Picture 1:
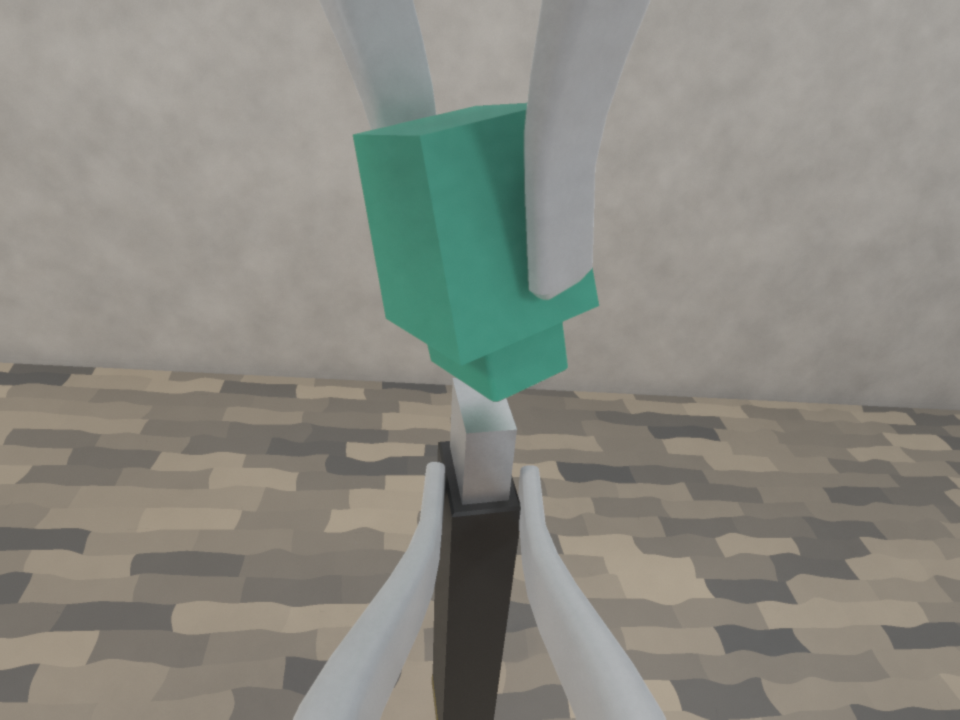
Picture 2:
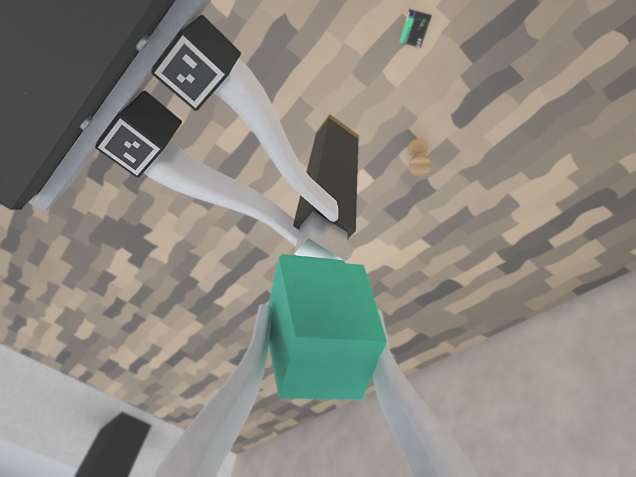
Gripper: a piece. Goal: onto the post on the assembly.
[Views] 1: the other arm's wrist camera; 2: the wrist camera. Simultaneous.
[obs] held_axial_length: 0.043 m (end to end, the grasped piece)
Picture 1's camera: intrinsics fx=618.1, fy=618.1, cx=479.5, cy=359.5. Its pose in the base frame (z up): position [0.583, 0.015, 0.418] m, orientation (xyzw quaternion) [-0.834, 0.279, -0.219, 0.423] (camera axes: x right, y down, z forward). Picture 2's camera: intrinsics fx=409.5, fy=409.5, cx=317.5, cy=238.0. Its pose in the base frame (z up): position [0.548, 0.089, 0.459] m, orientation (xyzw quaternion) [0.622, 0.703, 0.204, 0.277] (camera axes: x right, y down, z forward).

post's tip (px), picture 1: [483, 402]
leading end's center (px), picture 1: [496, 364]
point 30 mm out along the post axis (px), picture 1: [493, 265]
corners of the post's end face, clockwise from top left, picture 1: [452, 378], [498, 375], [516, 429], [466, 433]
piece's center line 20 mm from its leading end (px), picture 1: [477, 262]
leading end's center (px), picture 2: [308, 274]
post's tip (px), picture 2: [319, 257]
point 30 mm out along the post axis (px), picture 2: [311, 315]
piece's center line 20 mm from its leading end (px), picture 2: [317, 312]
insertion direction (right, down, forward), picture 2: [0.09, -0.59, 0.81]
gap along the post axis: 11.2 mm
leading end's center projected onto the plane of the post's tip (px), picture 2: [311, 255]
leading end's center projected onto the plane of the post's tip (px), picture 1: [492, 411]
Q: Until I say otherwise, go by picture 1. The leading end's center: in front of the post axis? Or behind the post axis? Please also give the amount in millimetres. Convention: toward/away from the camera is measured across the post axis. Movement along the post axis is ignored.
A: in front, 2.6 mm
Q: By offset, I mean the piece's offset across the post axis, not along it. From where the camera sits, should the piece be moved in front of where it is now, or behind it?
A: behind
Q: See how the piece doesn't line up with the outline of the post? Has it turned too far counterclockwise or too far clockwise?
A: counterclockwise
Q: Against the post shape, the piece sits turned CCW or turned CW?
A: CCW
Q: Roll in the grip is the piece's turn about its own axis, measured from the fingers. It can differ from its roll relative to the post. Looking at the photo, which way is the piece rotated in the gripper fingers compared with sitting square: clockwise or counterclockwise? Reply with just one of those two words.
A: clockwise
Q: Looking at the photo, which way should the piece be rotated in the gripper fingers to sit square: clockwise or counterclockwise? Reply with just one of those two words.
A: counterclockwise
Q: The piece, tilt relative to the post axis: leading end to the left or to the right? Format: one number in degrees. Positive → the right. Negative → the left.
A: +13.4
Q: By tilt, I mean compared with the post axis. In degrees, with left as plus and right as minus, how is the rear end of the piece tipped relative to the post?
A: +13.4°
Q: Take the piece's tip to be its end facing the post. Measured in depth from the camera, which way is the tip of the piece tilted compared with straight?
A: Toward the camera
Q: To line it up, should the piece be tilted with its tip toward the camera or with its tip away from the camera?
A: Tilt it 7.1° with its tip away from the camera.
